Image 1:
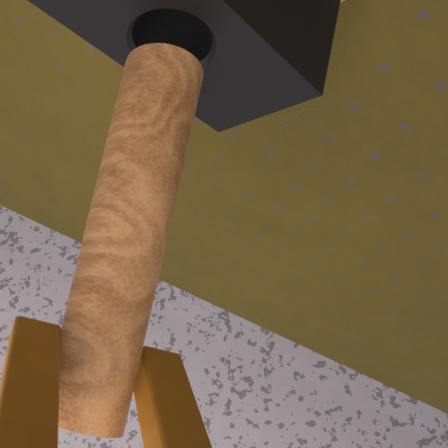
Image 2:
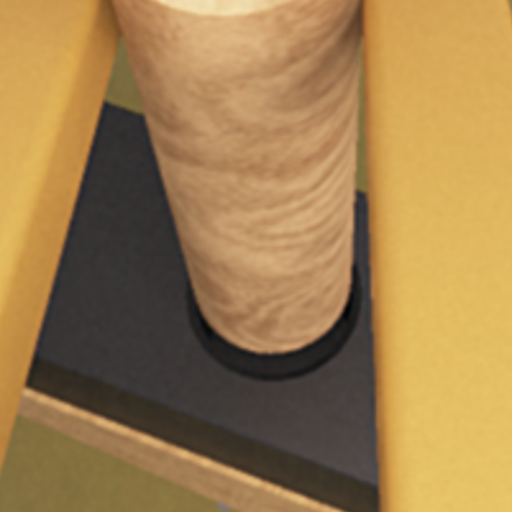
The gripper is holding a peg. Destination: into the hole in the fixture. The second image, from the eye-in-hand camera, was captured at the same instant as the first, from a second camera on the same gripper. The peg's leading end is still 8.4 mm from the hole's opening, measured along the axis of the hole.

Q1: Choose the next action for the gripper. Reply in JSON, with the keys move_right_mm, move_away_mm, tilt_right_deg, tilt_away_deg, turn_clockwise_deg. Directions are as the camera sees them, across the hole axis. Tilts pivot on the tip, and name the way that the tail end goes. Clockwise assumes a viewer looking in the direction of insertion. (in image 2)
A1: {"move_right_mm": -0.1, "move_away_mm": -0.3, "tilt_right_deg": 0, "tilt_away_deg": 0, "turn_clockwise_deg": 0}
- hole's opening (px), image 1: x=170, y=44
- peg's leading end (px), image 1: x=163, y=71
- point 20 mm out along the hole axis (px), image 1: x=155, y=107
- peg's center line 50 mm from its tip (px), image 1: x=125, y=235
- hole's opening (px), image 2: x=274, y=293
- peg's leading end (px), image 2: x=272, y=274
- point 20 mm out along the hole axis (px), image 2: x=268, y=250
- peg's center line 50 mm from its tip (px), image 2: x=256, y=141
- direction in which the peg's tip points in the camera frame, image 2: [0.00, 0.47, 0.89]
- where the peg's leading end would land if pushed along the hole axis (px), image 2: x=274, y=291
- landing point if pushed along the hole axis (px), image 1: x=170, y=44
